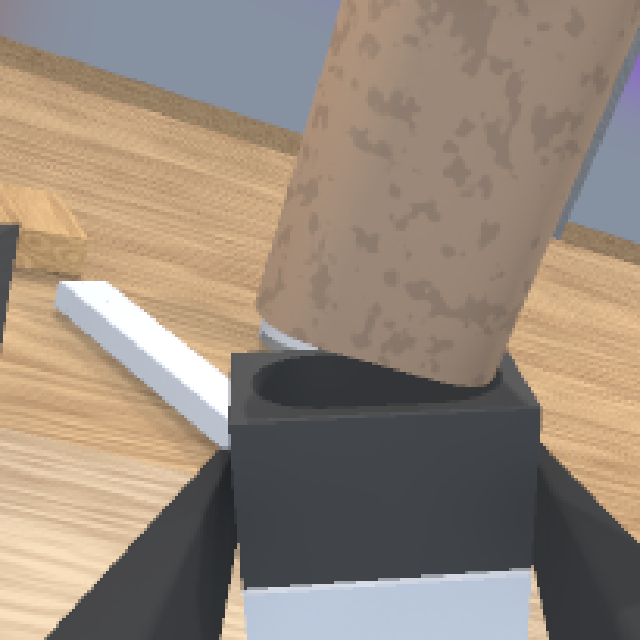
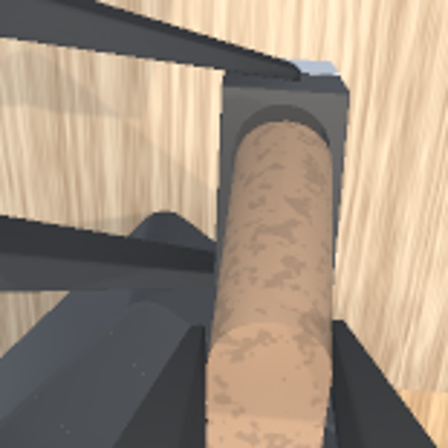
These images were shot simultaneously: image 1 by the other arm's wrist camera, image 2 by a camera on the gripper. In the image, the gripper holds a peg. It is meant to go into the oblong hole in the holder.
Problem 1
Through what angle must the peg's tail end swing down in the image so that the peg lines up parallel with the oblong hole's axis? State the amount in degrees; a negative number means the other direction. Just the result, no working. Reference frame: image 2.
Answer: -18.6

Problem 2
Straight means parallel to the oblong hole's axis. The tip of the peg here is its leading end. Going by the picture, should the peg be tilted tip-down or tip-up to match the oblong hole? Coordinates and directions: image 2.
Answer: tip-down

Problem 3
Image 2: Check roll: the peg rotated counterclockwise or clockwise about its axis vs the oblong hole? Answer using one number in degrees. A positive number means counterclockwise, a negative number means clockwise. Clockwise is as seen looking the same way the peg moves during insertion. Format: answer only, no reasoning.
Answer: -0.5

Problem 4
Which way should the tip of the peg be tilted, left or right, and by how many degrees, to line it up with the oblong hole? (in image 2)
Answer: Left, 3.6 degrees

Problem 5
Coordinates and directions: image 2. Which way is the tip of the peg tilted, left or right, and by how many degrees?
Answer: Right, 3.6 degrees

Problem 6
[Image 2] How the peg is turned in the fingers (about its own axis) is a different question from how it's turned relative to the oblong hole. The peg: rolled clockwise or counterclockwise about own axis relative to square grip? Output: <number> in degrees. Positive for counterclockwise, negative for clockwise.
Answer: -5.0

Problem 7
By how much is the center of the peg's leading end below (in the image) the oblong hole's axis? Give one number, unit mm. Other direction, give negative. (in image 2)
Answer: 0.0

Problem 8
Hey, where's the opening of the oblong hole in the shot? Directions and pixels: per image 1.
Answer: [377, 377]

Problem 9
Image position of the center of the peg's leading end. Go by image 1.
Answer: [377, 338]

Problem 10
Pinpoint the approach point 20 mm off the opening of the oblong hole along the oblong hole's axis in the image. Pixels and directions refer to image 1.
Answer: [376, 257]

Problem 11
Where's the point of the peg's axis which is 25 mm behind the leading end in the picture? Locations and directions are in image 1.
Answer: [429, 190]

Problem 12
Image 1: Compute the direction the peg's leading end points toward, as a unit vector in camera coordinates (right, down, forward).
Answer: [-0.33, 0.83, 0.44]

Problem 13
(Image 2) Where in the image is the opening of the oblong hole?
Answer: [279, 193]

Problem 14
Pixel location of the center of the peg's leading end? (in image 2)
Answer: [280, 200]

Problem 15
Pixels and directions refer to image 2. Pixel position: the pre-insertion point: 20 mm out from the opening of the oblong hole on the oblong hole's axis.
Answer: [281, 216]

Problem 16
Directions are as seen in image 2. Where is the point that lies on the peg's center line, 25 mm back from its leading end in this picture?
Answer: [276, 265]

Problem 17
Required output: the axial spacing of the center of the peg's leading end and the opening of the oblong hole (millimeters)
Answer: 6.7

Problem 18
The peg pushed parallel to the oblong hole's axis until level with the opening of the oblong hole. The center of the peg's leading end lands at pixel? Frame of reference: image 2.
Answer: [279, 193]

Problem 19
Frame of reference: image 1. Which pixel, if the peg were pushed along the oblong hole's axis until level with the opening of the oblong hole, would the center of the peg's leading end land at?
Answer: [377, 377]
